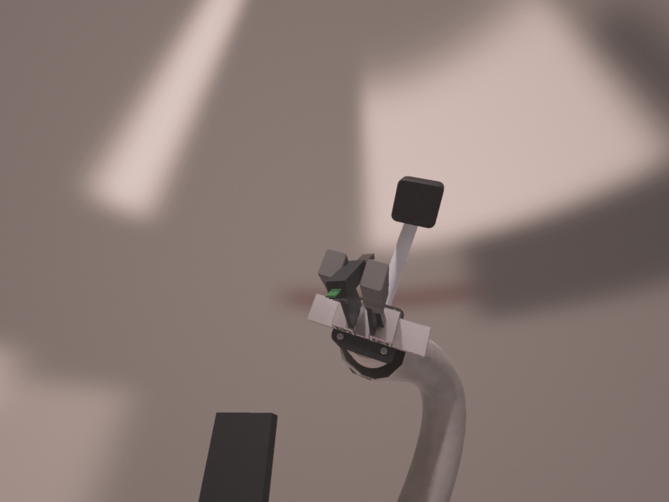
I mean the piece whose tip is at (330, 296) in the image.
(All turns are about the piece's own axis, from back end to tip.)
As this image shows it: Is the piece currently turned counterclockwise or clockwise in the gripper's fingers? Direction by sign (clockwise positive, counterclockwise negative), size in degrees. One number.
-19.7

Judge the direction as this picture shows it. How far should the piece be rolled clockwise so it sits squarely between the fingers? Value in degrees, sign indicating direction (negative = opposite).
19.7

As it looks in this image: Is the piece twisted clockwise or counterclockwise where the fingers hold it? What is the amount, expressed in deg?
counterclockwise, 19.7°

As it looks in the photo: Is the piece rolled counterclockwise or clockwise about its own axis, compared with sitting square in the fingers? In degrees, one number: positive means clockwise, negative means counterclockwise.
-19.7
